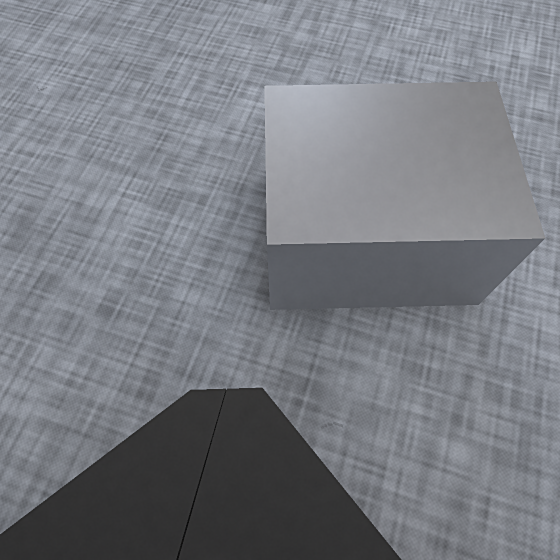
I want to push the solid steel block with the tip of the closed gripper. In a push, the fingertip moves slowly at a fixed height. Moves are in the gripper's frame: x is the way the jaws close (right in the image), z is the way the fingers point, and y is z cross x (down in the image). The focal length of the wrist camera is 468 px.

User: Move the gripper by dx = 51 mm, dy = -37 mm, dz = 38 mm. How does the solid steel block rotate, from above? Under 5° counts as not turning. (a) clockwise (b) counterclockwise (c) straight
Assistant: b

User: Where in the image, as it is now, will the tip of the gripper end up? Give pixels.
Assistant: [433, 191]
